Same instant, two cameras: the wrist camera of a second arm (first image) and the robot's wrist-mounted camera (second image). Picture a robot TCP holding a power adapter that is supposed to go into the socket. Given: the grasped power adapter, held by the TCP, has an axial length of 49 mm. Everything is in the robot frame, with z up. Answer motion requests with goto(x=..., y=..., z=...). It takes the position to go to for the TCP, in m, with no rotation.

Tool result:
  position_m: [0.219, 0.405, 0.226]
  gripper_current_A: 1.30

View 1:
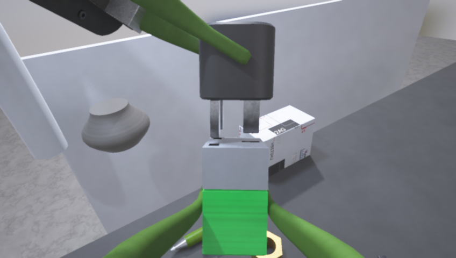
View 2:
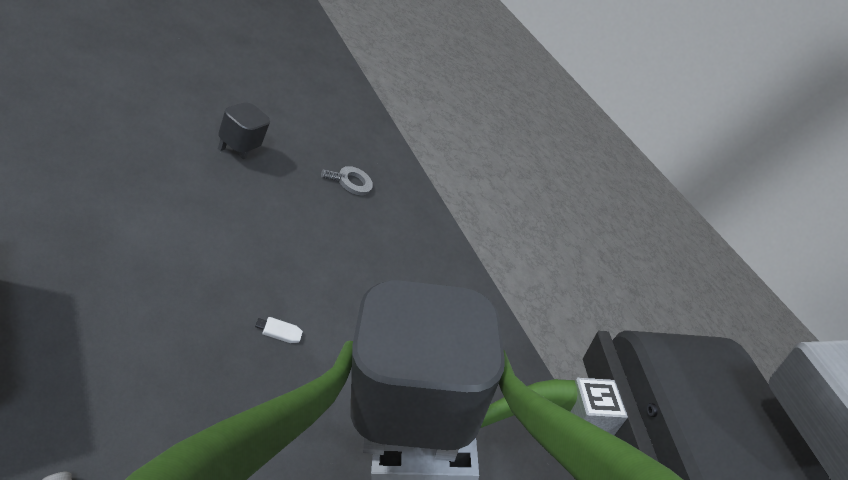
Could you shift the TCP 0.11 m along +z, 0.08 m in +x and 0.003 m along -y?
goto(x=0.299, y=0.402, z=0.336)
